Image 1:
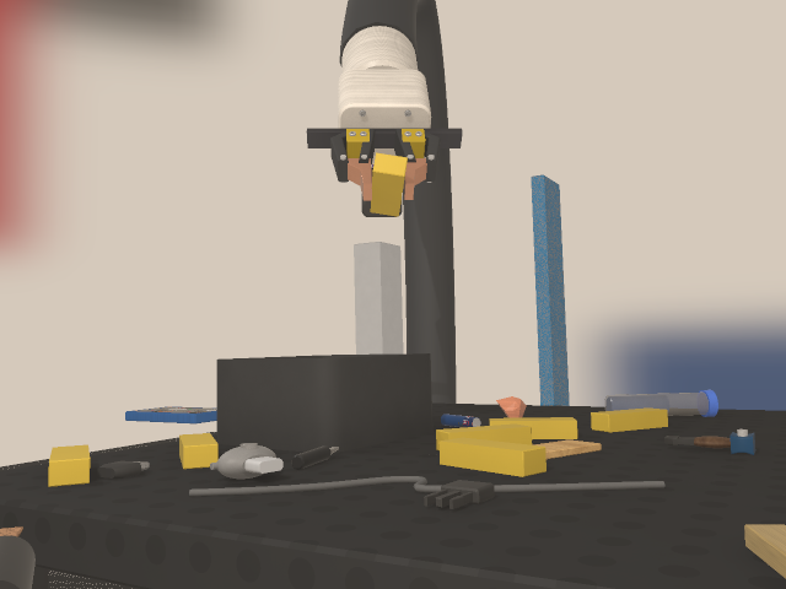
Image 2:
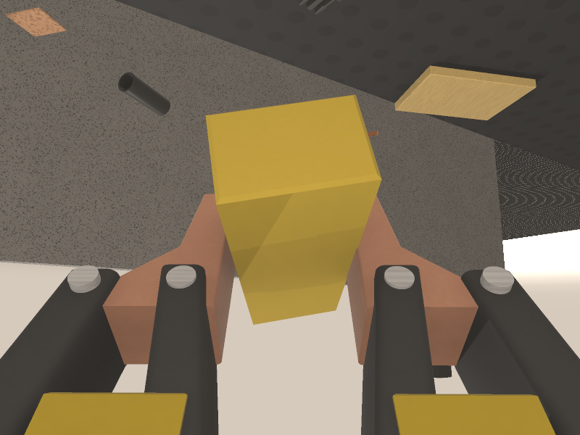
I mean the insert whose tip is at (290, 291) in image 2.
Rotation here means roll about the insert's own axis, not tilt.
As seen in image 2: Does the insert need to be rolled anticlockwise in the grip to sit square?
no
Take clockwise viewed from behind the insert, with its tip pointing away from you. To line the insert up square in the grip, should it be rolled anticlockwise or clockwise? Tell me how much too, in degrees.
10° clockwise
